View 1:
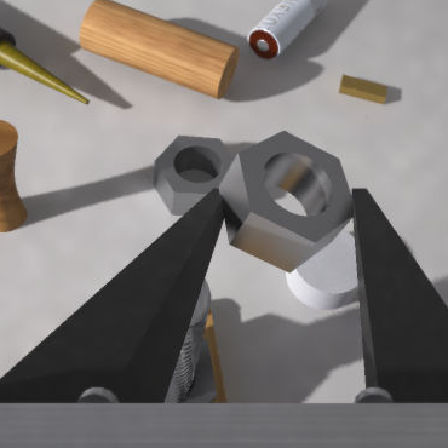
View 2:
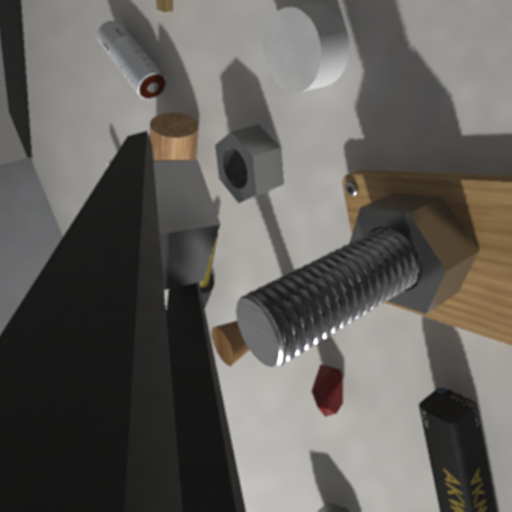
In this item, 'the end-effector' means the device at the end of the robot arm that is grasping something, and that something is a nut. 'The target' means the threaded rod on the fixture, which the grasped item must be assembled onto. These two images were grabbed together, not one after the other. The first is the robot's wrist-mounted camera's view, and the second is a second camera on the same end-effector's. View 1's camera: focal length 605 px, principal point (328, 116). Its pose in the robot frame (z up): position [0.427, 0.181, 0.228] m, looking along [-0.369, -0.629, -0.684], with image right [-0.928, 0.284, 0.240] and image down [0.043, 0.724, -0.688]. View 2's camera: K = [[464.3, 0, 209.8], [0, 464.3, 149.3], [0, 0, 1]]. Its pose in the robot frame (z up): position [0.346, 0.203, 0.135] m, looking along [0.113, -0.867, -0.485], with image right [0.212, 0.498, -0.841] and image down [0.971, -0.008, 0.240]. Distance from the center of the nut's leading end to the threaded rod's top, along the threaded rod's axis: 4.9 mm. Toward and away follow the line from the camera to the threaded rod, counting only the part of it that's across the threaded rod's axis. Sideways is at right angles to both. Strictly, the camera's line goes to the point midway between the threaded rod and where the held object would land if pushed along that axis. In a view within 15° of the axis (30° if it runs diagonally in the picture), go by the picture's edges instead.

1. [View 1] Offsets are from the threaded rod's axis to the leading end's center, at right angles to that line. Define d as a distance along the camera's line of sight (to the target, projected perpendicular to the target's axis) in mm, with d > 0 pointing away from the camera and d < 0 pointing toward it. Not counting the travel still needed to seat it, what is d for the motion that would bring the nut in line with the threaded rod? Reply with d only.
-27.8
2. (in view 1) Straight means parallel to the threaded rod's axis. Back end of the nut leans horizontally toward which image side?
Right
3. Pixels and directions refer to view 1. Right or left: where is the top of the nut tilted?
right
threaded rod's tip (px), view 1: (173, 294)
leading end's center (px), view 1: (275, 215)
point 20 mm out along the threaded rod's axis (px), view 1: (178, 253)
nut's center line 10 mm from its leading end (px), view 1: (288, 197)
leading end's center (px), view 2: (183, 216)
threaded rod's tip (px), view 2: (256, 332)
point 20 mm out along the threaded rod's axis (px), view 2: (190, 368)
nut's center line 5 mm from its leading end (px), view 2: (167, 218)
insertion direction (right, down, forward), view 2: [0.84, -0.24, 0.49]
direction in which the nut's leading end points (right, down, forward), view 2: [0.83, -0.05, 0.56]
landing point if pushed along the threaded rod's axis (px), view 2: (198, 211)
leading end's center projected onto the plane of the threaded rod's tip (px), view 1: (272, 225)
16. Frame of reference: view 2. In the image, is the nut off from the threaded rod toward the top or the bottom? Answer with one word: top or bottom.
top
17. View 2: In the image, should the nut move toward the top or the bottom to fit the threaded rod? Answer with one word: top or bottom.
bottom
